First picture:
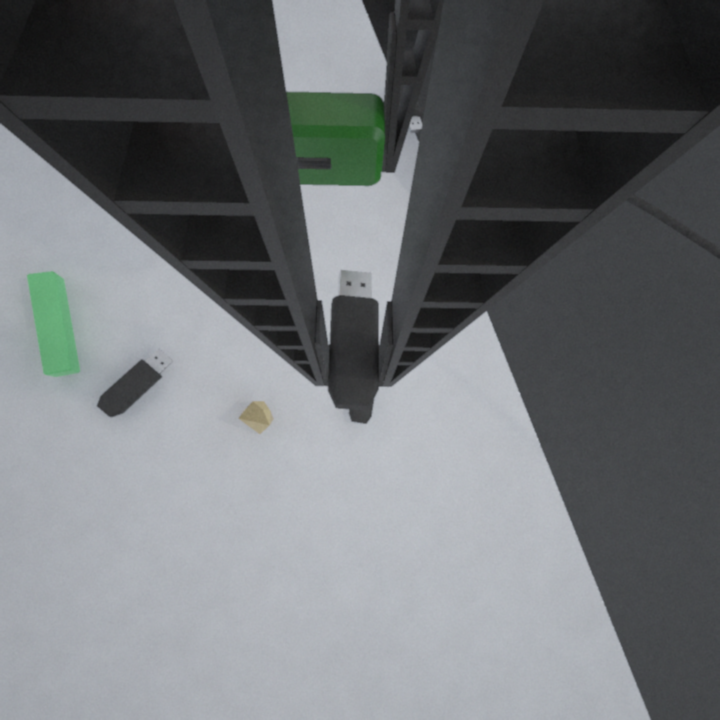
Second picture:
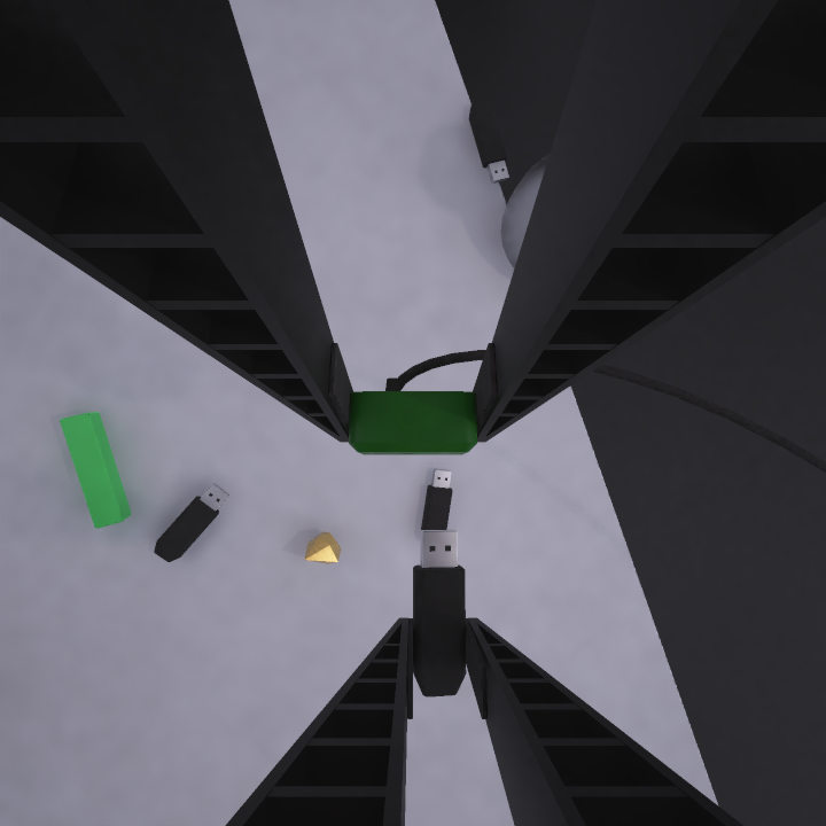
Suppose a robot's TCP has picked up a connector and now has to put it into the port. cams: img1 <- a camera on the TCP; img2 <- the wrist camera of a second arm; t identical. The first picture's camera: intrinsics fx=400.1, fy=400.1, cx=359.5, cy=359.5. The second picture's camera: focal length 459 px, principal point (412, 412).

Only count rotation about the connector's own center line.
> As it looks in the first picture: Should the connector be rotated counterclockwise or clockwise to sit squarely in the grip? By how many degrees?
counterclockwise, 9°

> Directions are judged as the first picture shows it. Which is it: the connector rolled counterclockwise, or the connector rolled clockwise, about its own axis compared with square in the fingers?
clockwise

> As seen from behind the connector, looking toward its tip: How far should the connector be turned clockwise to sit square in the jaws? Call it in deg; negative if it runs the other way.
-9
